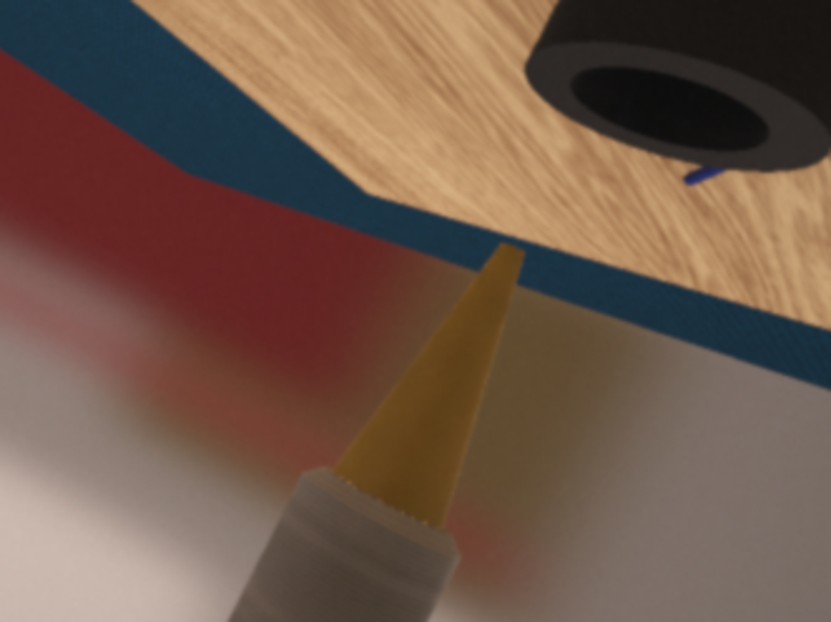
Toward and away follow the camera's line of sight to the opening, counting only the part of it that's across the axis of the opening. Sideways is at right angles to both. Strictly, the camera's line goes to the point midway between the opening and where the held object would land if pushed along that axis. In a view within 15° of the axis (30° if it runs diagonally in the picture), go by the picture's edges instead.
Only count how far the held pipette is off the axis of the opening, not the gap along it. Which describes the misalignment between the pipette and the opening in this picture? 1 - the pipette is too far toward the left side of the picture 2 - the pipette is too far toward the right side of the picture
1

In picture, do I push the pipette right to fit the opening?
Yes

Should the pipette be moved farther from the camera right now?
No
